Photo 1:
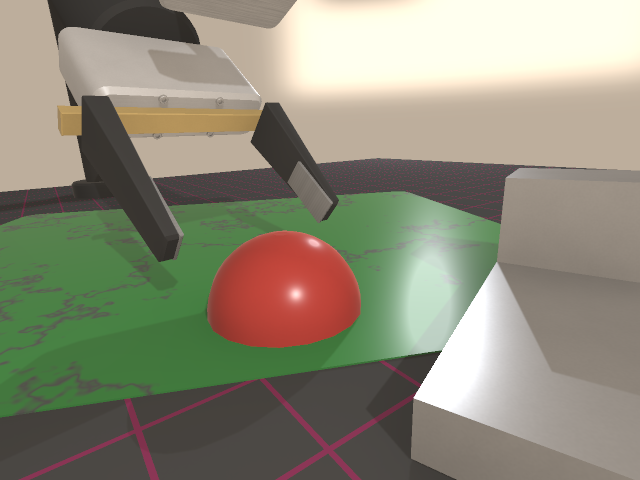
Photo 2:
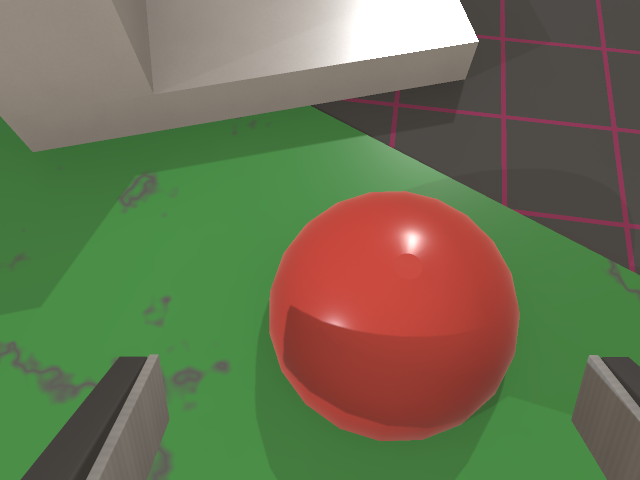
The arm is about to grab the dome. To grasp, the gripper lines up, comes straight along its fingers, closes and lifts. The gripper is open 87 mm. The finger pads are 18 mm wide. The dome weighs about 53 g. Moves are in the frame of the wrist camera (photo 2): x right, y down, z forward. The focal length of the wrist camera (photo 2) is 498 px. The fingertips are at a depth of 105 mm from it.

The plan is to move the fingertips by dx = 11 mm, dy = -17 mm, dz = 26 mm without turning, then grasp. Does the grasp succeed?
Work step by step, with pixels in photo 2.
Open fingertips: (238, 292) and (569, 293)
Their height above the table: 15 mm
Way in: clear.
The fingers overlap it by 26 mm from their tips.
Width at the pads: 65 mm
Once gripped, the pads press on it about 15° from head-on.
Weight: about 53 g
Center of mass: (395, 297)
The pads can hold that.
Answer: Yes

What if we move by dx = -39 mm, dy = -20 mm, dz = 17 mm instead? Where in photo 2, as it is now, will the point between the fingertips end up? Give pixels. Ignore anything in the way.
(204, 284)

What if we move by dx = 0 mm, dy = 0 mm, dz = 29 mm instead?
(360, 355)
